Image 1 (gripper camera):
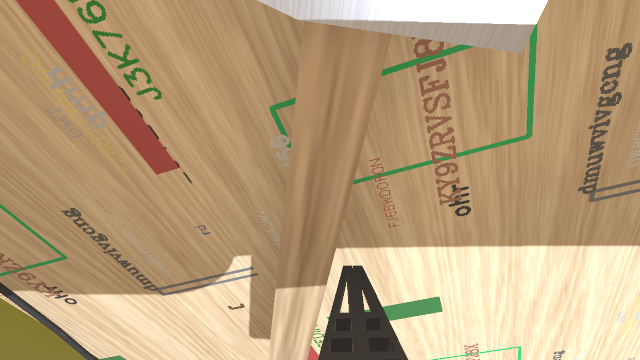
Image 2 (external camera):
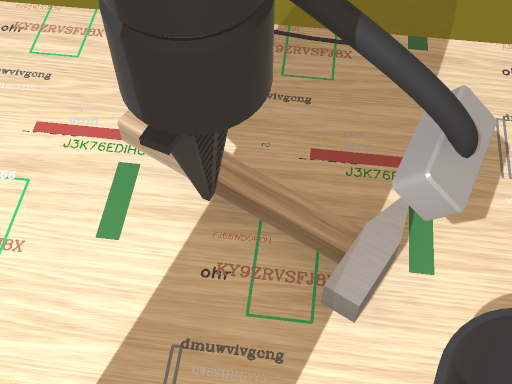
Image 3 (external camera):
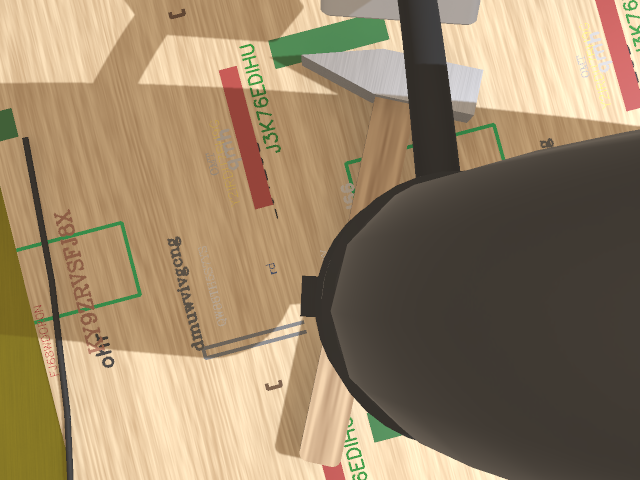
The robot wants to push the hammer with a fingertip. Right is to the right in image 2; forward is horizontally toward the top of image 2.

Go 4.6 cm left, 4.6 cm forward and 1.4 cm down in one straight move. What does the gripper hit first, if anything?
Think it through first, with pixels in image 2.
Path of the gripper's tip: (208, 195) to (147, 152)
Height above the table: 1.3 cm to -0.1 cm
After 1.9 cm, a finger hits the hammer at (197, 169).
Answer: The hammer
